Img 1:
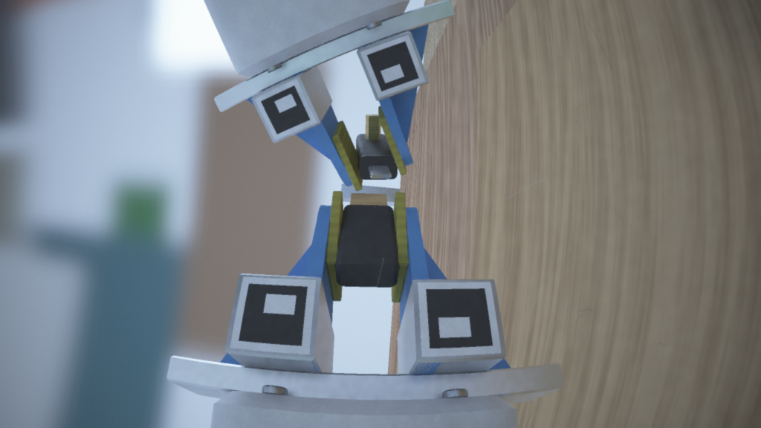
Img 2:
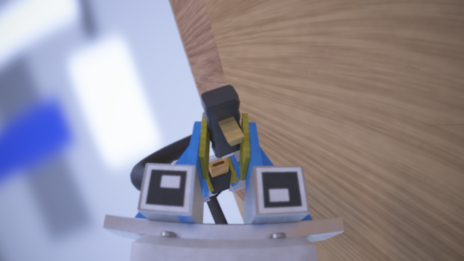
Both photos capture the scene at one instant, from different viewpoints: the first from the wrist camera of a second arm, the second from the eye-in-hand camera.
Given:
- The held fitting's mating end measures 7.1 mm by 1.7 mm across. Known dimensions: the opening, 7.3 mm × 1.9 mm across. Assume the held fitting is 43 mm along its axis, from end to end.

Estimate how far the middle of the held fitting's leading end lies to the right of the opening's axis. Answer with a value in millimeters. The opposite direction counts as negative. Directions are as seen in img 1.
4
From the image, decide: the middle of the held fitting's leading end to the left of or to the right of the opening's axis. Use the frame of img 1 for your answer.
Right
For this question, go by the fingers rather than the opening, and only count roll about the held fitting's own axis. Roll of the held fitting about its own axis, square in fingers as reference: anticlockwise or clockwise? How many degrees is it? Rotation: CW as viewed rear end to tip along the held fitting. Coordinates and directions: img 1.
Anticlockwise, 22.5°
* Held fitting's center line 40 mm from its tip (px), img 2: (220, 100)
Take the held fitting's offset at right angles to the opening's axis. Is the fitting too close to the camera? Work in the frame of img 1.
Yes.
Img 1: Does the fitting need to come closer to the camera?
No.
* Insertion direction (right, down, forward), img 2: [-0.03, 0.58, 0.81]
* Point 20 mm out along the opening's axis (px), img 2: (218, 144)
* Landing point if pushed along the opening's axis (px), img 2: (227, 166)
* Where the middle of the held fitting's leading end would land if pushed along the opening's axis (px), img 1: (381, 191)
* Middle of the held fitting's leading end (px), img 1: (381, 176)
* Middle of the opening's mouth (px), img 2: (218, 163)
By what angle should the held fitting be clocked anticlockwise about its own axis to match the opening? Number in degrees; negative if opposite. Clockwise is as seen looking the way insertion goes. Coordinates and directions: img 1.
0.5
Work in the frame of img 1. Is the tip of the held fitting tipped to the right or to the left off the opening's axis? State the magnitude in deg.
Right, 4.8°
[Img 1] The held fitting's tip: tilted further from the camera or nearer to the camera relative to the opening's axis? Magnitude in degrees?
Nearer, 2.0°
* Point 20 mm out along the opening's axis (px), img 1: (369, 175)
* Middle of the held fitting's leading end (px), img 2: (227, 155)
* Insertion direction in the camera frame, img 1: [0.01, 0.50, -0.86]
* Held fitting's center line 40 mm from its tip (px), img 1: (371, 144)
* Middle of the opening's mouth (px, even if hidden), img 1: (368, 201)
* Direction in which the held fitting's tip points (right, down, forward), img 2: [0.06, 0.58, 0.81]
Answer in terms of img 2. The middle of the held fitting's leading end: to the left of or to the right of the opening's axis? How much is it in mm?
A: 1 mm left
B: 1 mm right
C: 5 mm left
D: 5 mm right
D
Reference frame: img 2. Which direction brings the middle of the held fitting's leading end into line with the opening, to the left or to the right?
Left
